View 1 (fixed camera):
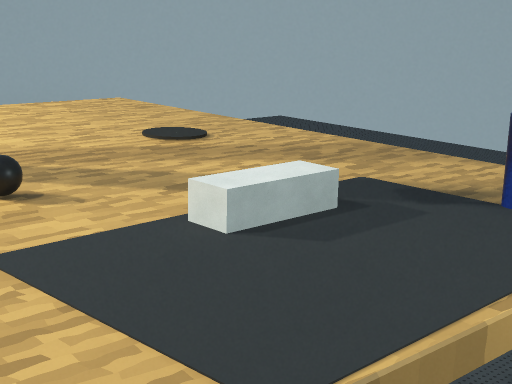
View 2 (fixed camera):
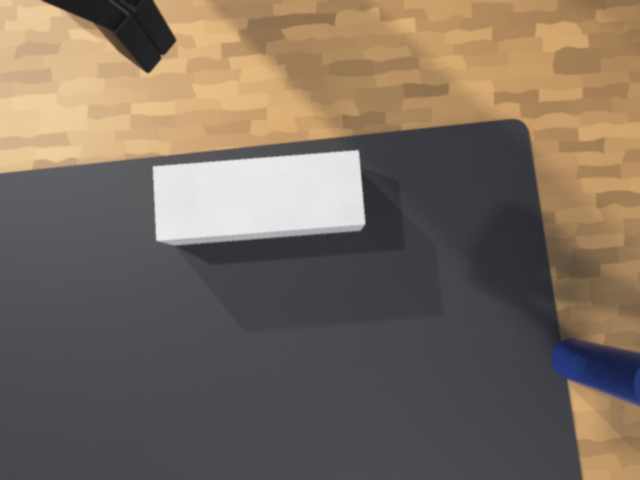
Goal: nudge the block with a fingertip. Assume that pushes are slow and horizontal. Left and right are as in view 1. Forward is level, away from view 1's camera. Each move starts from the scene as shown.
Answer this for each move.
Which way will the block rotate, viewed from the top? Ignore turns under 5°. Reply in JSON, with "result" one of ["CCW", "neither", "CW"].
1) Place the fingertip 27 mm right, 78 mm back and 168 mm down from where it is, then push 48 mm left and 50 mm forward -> {"result": "CW"}
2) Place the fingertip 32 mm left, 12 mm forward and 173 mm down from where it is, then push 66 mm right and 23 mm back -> {"result": "CCW"}
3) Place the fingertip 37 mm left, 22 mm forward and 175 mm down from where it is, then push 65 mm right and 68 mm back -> {"result": "CCW"}
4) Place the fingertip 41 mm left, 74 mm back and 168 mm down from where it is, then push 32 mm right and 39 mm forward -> {"result": "neither"}
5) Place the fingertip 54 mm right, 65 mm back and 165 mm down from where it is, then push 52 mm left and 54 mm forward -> {"result": "CW"}
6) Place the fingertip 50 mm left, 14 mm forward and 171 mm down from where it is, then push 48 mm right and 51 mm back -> {"result": "CCW"}
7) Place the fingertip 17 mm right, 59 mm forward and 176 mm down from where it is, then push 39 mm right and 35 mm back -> {"result": "CW"}
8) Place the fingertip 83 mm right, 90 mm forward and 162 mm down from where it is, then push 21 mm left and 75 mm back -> {"result": "CW"}
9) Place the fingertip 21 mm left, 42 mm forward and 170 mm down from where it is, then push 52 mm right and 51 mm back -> {"result": "neither"}
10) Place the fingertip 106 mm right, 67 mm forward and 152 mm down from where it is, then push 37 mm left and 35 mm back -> {"result": "neither"}
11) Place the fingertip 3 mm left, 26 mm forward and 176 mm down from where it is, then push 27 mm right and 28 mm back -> {"result": "neither"}
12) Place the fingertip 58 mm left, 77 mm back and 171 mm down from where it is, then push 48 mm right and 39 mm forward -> {"result": "neither"}
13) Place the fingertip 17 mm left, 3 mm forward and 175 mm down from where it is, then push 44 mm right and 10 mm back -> {"result": "CCW"}
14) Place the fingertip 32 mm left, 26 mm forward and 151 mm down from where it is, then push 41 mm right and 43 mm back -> {"result": "CCW"}
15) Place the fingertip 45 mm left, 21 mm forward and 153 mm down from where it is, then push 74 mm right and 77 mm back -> {"result": "CCW"}
